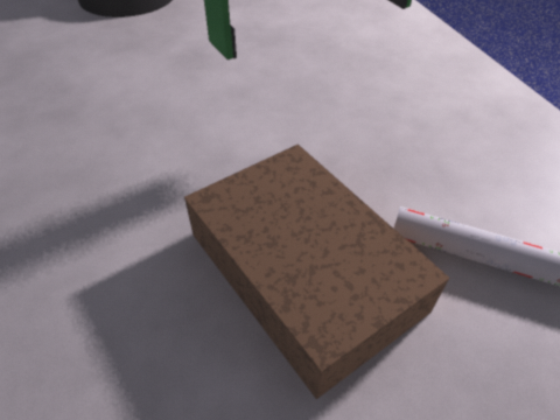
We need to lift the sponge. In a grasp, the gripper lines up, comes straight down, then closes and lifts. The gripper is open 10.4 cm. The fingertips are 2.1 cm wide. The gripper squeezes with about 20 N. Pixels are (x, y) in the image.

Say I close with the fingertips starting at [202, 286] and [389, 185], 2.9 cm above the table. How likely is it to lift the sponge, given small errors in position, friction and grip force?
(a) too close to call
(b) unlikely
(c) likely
a
